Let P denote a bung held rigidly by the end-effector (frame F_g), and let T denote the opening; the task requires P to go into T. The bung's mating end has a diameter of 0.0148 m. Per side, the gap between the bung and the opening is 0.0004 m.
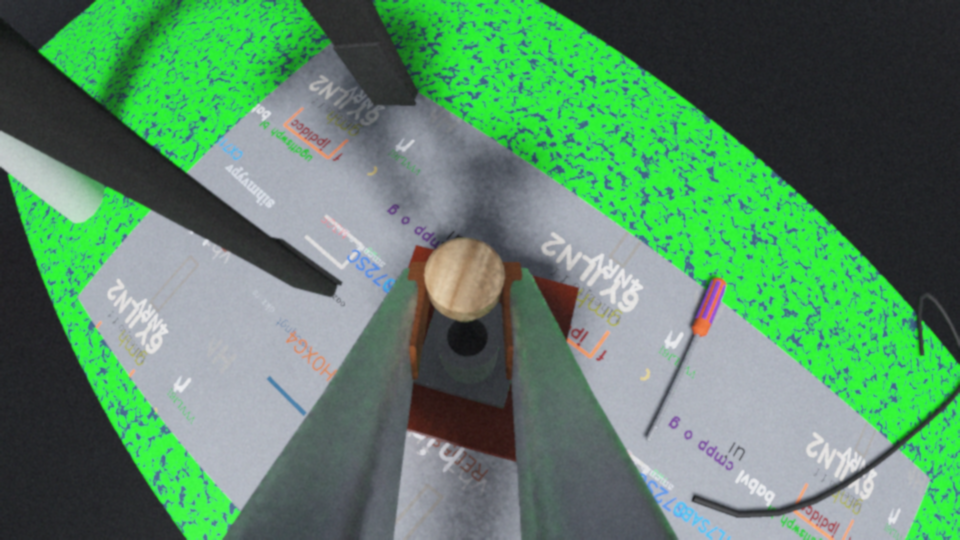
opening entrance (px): (467, 336)
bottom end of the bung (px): (464, 302)
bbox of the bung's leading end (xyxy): [444, 284, 484, 321]
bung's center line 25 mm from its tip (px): (464, 273)
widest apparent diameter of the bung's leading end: 39 px
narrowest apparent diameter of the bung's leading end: 37 px
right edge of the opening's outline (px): (487, 336)
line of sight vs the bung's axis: 17.4°
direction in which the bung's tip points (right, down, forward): [-0.03, 0.36, 0.93]
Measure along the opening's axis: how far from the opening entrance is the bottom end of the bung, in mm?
Unclear from nearly end-on: about 28 to 49 mm. A side view would help.
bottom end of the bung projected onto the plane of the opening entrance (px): (467, 334)
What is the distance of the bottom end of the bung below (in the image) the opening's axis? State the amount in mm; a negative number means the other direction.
-0.9
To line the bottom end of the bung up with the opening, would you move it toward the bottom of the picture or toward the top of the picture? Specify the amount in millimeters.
down, 0.9 mm
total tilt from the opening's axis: 1.5°
